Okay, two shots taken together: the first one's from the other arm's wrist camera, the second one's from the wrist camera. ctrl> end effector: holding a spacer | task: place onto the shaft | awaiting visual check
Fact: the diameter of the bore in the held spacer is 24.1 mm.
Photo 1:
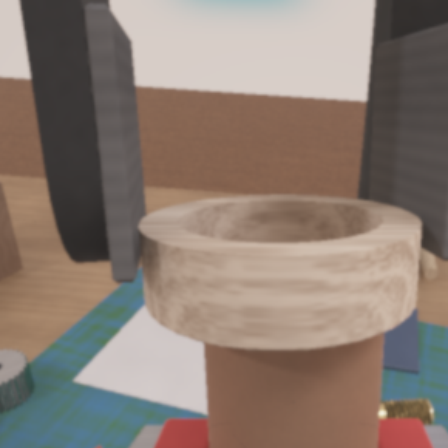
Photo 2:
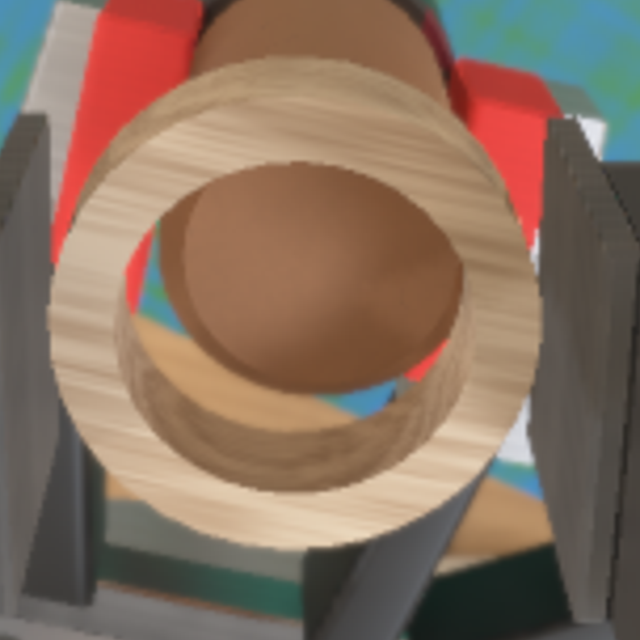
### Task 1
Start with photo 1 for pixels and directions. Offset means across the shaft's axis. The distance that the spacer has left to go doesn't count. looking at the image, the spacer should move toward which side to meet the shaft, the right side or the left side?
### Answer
the right side
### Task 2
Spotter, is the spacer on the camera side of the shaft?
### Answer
Yes
